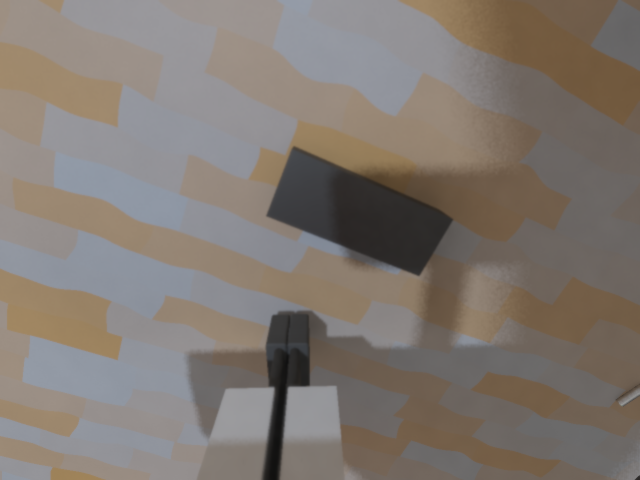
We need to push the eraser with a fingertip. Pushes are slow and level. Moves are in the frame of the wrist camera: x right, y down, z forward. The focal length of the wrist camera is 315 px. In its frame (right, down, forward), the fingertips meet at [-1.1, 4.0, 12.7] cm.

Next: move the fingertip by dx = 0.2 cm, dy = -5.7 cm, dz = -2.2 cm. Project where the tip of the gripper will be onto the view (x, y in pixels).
[291, 188]

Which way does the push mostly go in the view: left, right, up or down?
up

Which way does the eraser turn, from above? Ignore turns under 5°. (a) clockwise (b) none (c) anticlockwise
a
